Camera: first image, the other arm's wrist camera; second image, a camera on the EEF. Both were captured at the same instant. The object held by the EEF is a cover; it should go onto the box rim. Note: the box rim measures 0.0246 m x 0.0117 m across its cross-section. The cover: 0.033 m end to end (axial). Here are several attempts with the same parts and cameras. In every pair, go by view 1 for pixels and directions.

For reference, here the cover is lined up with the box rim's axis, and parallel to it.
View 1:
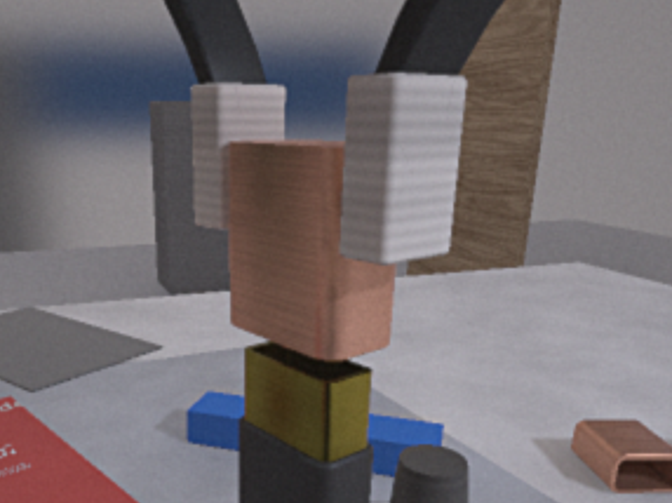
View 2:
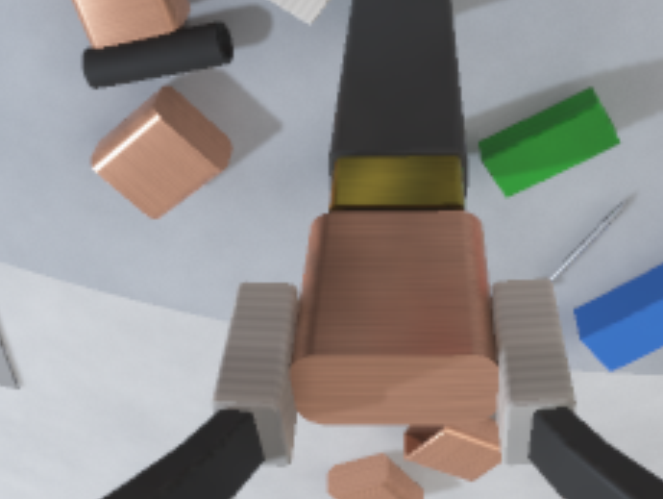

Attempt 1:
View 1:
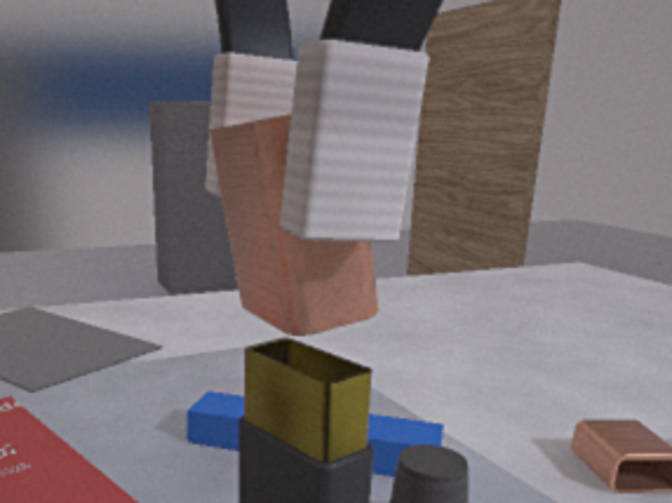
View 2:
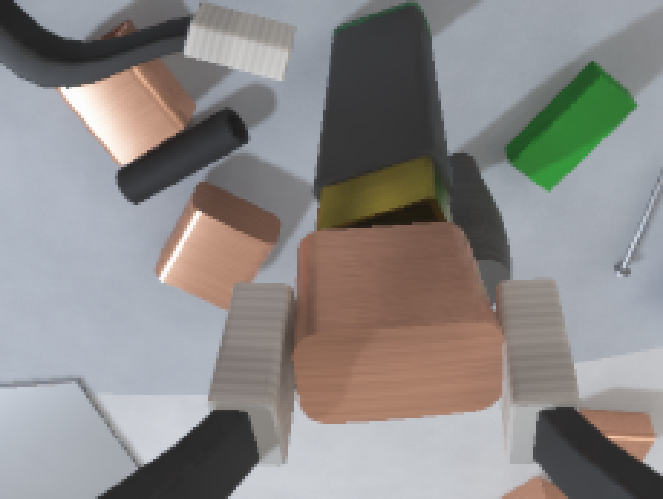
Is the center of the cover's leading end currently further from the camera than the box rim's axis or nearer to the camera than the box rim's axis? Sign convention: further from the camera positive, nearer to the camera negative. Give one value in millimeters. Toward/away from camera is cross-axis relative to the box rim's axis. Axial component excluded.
-0.3
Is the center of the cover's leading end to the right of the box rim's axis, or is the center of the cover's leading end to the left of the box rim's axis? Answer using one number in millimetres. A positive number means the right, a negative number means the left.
-0.3
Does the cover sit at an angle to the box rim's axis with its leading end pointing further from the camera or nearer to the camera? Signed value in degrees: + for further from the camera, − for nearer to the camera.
0
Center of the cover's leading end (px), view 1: [305, 309]
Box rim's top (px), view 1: [305, 358]

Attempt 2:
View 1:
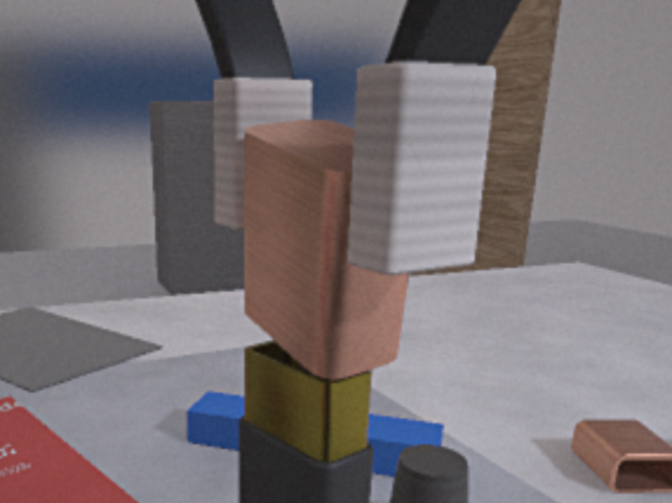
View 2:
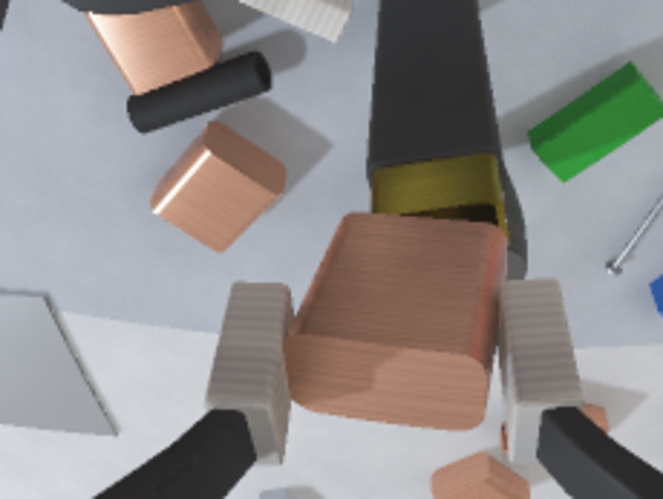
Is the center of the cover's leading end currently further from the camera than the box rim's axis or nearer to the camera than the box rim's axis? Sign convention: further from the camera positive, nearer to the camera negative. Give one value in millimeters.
-2.7
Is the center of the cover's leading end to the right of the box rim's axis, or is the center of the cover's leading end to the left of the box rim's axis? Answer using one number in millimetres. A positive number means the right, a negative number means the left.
1.9
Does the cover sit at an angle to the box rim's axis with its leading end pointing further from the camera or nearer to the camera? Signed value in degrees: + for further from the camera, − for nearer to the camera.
12
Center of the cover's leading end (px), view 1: [316, 331]
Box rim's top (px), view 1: [305, 358]

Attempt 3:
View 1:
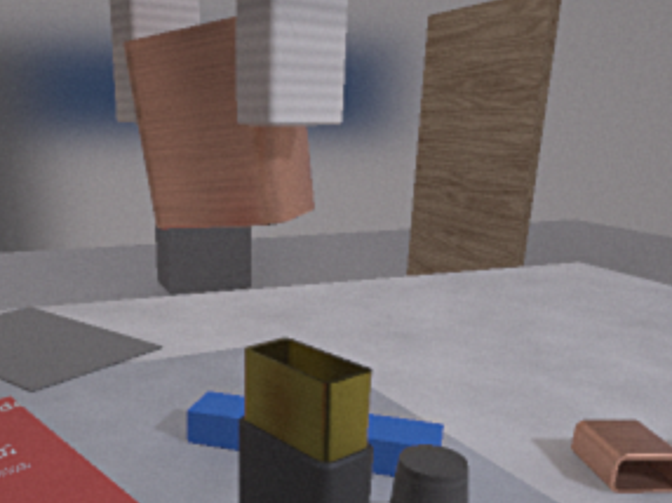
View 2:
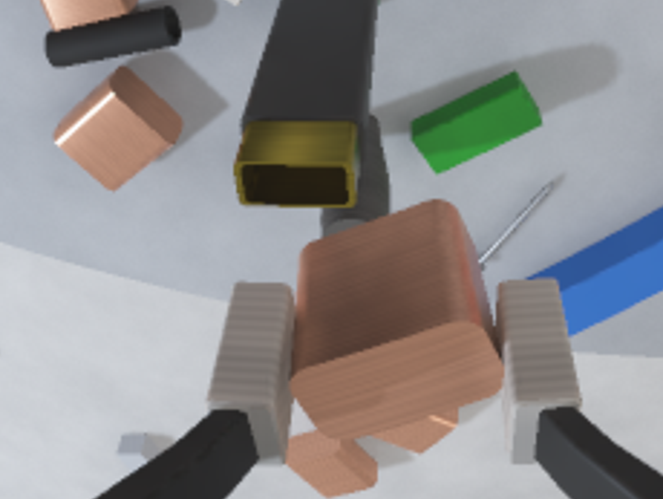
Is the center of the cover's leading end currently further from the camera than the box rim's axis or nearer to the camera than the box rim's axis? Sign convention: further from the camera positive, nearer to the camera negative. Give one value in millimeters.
13.9
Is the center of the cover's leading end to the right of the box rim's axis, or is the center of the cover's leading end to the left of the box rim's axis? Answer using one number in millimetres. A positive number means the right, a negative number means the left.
-13.9
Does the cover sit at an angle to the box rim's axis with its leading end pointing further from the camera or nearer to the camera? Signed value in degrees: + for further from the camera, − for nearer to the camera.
1
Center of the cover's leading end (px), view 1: [234, 218]
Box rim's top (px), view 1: [305, 358]

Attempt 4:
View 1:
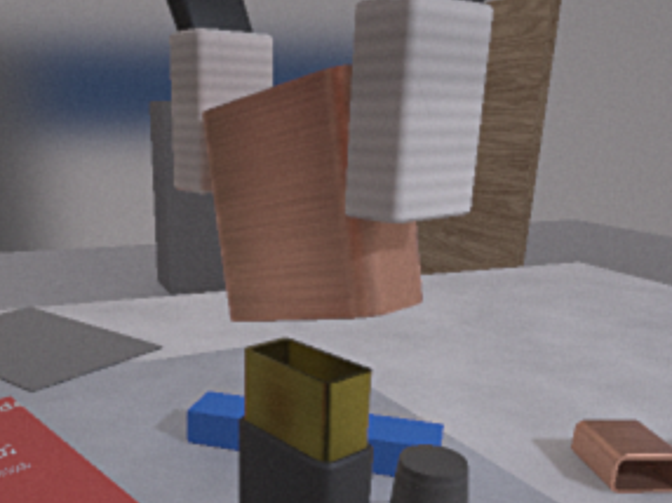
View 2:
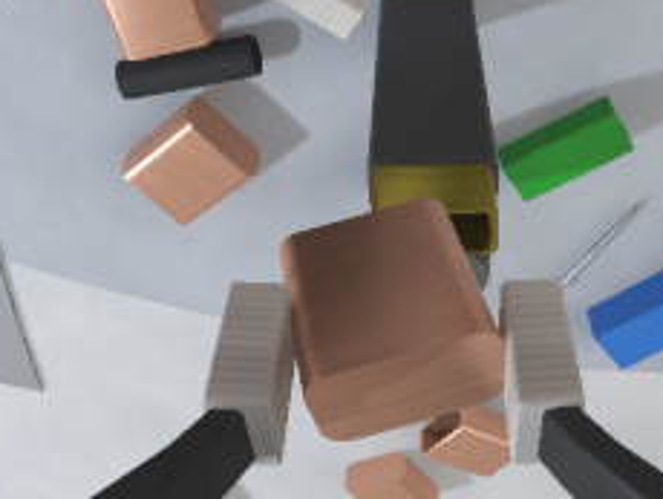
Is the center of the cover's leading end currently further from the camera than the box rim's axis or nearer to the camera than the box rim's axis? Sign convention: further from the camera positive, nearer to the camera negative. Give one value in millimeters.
-14.1
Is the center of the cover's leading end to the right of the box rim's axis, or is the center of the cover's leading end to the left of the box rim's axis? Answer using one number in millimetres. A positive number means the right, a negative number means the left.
2.6
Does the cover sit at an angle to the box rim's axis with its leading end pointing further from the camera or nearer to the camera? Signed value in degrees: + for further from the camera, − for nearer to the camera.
-10
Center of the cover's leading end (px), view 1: [322, 312]
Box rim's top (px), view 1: [305, 358]

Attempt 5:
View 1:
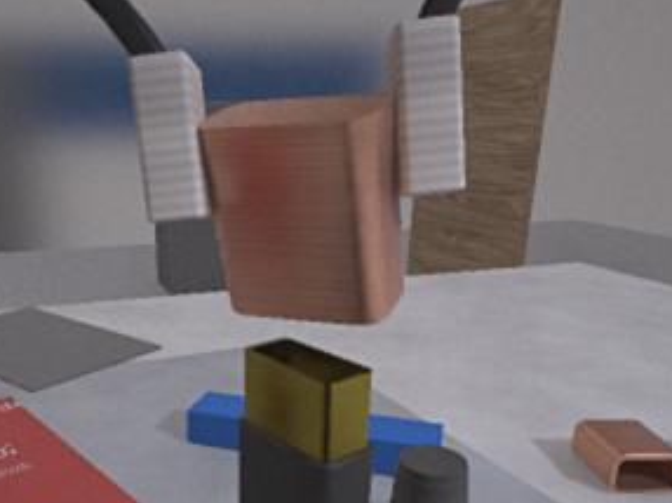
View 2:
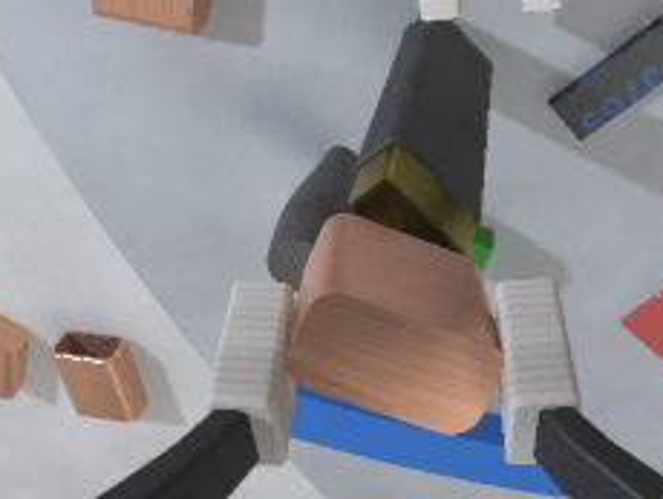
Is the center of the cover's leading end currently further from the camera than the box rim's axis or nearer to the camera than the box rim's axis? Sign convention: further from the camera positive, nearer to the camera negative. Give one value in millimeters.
1.5
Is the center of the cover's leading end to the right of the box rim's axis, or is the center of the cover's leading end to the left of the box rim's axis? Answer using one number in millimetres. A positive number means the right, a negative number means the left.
1.6
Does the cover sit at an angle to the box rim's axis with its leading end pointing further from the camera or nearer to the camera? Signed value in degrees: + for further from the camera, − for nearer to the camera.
12
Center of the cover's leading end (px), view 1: [316, 298]
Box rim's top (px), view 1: [305, 358]
